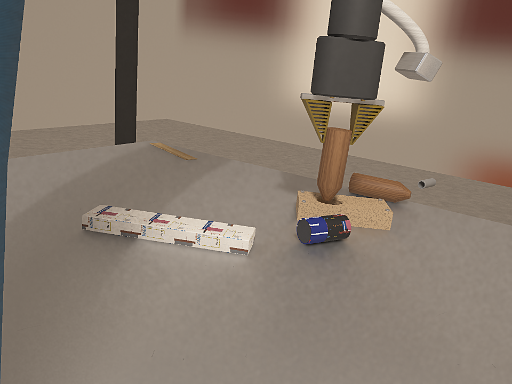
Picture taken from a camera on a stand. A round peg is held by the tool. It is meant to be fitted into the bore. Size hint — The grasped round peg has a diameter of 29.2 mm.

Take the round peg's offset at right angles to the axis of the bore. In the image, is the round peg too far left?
Yes

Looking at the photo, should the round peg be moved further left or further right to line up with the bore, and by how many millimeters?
Further right, 3.2 mm

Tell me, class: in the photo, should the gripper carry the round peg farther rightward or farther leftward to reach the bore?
It should carry it farther rightward.

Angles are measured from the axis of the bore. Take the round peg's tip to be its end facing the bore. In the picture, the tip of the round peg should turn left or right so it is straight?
right

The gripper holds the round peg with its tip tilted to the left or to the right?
The tip is tilted to the left.

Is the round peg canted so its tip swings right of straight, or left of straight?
Left
